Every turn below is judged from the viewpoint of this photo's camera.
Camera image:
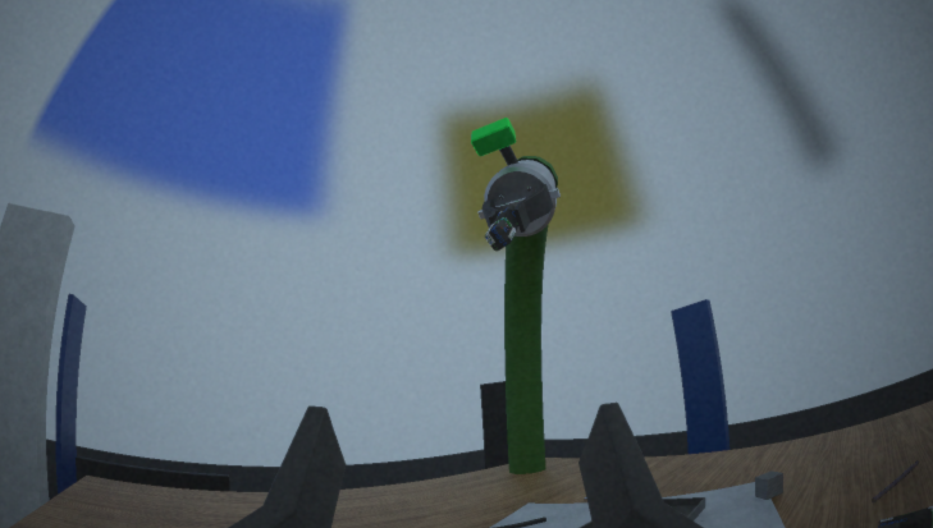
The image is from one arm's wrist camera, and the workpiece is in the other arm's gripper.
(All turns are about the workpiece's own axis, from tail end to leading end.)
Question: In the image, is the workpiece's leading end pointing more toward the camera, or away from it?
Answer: toward

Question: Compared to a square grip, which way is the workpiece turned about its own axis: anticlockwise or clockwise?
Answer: anticlockwise

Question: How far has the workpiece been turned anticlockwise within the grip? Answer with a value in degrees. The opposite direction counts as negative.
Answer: 18
